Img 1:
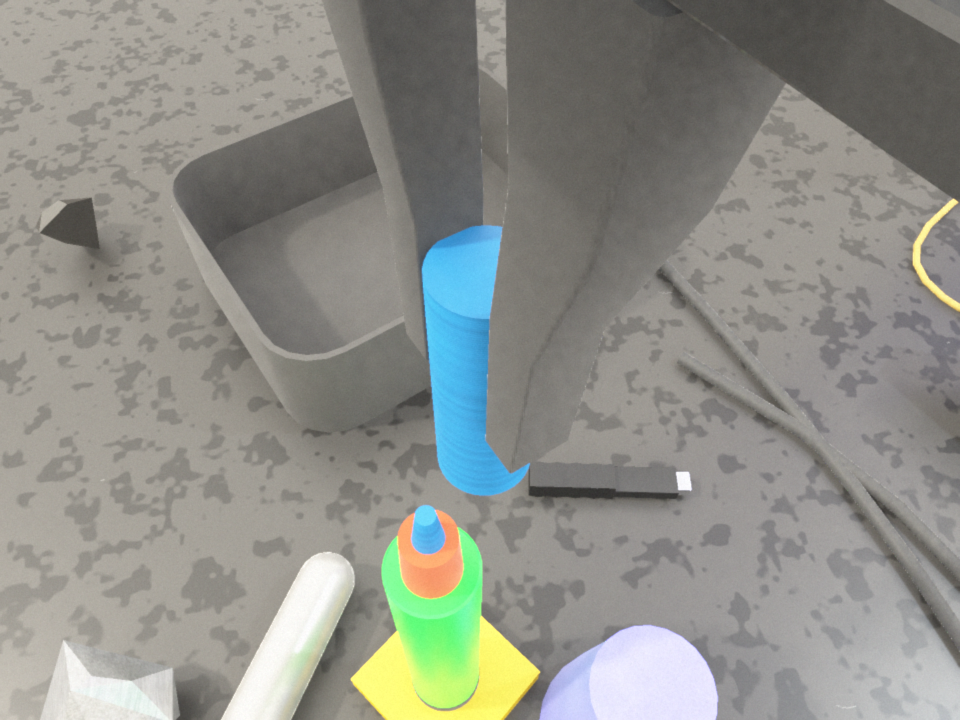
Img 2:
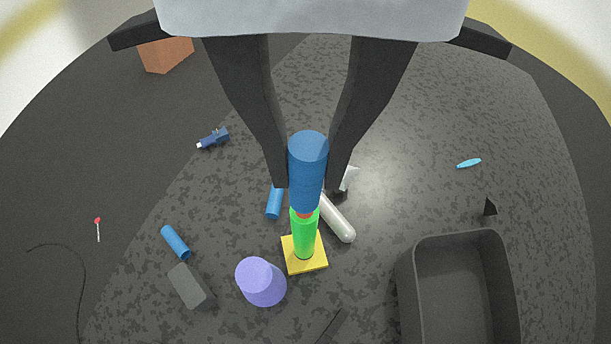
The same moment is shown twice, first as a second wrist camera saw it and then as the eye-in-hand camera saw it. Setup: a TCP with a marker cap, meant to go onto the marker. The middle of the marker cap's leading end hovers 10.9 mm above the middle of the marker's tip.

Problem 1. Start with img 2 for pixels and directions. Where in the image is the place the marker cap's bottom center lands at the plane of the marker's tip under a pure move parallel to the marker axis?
(304, 209)

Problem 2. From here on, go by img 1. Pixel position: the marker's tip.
(425, 515)

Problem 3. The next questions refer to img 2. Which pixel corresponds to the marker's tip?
(304, 190)

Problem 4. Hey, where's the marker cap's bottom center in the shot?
(304, 200)

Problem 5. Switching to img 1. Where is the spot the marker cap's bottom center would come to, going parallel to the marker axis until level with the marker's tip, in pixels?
(483, 481)

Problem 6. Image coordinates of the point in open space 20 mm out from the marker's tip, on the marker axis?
(419, 465)

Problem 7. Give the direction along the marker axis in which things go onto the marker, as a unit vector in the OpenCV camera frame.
[-0.01, 0.57, 0.82]

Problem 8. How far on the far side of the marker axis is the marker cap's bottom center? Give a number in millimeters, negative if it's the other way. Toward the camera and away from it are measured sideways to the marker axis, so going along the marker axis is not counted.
+6.2

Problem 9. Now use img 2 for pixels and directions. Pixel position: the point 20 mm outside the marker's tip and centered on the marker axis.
(304, 171)

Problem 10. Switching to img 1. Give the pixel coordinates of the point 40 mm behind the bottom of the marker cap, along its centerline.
(486, 302)

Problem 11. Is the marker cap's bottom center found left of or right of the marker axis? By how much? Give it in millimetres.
Right, 11.0 mm

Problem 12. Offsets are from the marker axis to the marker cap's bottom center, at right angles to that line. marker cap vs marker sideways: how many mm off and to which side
11.0 mm, right

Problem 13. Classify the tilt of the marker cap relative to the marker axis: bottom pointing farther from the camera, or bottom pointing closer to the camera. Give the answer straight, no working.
Closer

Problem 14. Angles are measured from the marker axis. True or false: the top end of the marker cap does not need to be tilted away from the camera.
True

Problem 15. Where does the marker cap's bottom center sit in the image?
(484, 454)

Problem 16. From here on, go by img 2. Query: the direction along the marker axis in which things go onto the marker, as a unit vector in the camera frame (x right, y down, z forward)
[-0.01, 0.57, 0.82]
